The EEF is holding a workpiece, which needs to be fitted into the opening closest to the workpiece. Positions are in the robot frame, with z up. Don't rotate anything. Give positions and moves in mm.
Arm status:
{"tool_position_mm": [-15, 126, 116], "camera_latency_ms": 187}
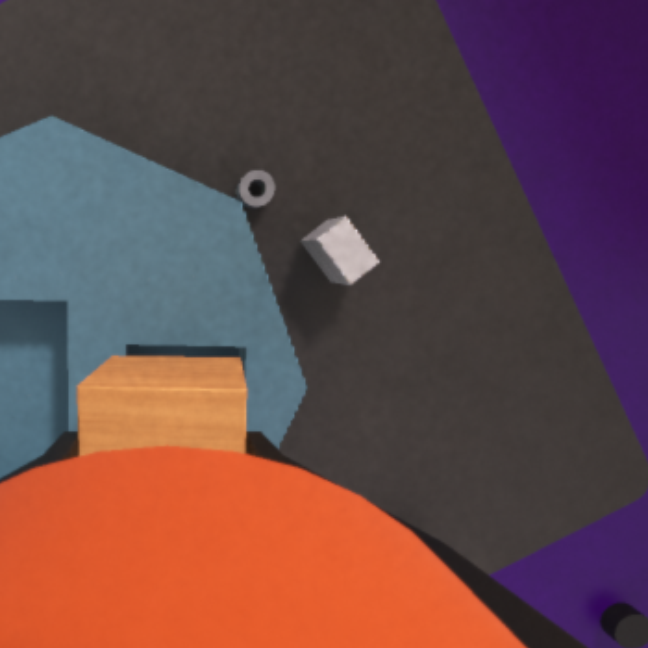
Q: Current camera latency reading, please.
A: 187 ms
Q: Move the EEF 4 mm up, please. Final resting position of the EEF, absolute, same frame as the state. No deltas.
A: [-15, 126, 120]
